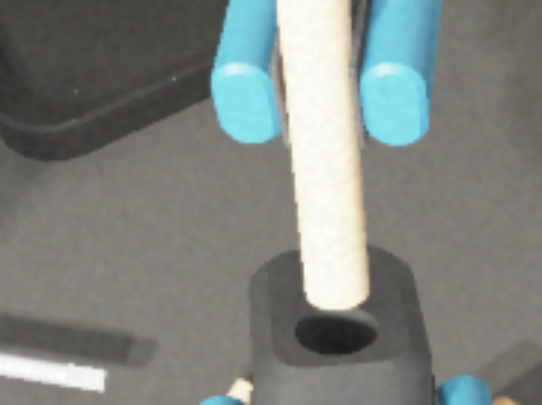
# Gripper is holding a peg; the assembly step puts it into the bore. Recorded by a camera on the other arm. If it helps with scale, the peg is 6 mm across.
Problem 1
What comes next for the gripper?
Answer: Shift the peg 1 mm to the near side. Then slide it straight in.
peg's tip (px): (337, 291)
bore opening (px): (336, 329)
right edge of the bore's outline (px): (379, 327)
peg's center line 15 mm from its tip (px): (326, 153)
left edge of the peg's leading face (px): (306, 293)
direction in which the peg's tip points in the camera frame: [0.09, 0.83, 0.55]
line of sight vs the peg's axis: 55.5°
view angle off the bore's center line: 54.0°
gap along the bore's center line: 4 mm
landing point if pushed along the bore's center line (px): (339, 321)
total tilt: 1.4°
